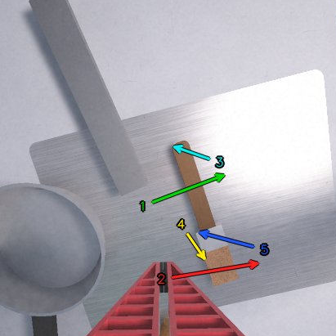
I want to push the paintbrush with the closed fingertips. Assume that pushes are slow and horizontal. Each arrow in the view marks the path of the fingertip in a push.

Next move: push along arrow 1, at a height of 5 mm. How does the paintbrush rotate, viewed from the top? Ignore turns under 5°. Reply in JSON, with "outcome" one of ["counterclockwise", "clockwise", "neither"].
{"outcome": "clockwise"}
